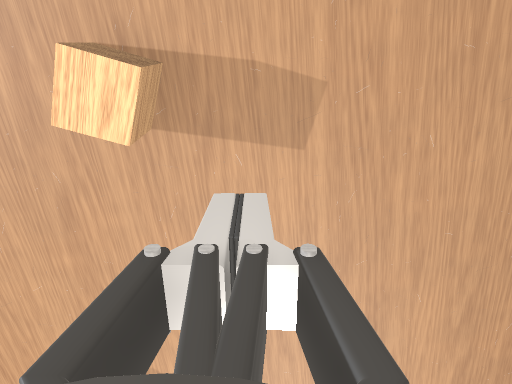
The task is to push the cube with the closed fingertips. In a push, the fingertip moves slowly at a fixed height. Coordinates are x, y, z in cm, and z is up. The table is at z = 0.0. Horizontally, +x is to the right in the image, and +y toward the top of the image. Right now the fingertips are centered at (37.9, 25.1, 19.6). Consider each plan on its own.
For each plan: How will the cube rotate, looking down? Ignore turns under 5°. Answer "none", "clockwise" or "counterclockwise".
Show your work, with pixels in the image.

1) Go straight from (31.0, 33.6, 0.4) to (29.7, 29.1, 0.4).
Center of mass: (110, 91)
Path: (166, 17) to (157, 76)
Looking along the push, its line passes 2.8 cm left of the center of mass.
Pushing on the left turns it clockwise.
Answer: clockwise

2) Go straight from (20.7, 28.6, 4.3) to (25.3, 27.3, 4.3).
Center of mass: (110, 91)
Path: (27, 86) to (90, 103)
Looking along the push, its line passes 1.0 cm right of the center of mass.
Pushing on the right turns it counterclockwise.
Answer: counterclockwise

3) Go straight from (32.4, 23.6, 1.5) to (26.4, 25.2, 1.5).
Center of mass: (110, 91)
Path: (189, 141) to (120, 122)
Looking along the push, its line passes 2.8 cm left of the center of mass.
Pushing on the left turns it clockwise.
Answer: clockwise
